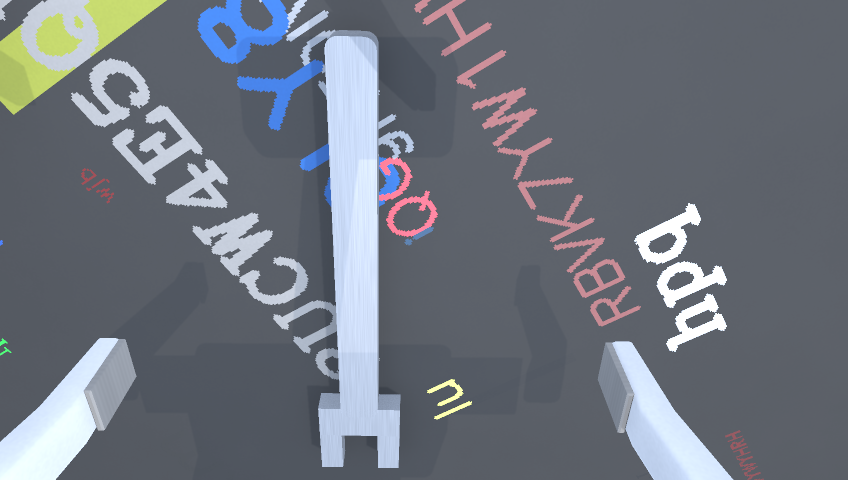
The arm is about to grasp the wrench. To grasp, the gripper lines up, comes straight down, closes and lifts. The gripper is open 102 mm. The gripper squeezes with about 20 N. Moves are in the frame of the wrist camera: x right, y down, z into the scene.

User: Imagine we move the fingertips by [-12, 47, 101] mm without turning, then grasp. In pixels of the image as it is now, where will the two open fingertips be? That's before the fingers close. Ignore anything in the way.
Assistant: [229, 428] and [493, 429]

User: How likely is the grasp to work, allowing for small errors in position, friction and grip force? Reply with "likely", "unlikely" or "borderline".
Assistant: likely

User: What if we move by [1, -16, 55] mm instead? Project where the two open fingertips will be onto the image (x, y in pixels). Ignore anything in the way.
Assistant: [220, 271] and [550, 274]

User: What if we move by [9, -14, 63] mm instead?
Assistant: [257, 275] and [572, 278]
